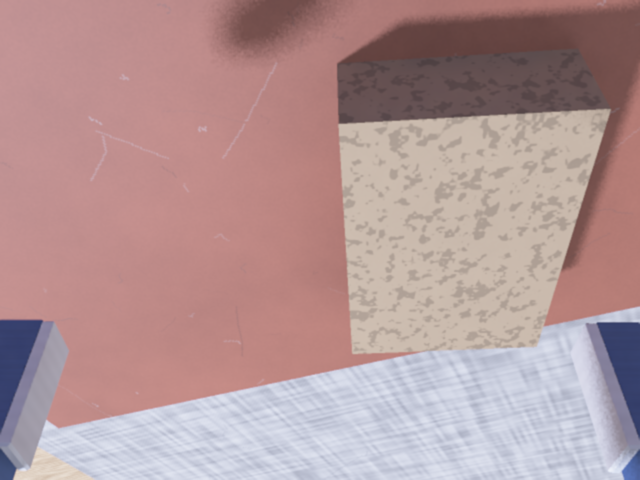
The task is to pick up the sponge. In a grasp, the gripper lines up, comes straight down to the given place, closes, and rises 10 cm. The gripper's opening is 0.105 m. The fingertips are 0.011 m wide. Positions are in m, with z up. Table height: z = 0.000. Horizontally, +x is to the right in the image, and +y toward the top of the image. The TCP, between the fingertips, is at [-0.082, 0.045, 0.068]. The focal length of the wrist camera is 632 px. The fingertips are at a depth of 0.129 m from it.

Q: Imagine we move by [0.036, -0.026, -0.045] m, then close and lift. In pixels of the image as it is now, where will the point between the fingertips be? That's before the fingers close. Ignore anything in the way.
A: [446, 259]

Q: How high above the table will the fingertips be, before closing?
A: 0.023 m

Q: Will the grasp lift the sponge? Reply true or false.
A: true

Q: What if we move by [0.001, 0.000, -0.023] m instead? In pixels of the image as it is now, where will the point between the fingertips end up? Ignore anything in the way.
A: [324, 253]
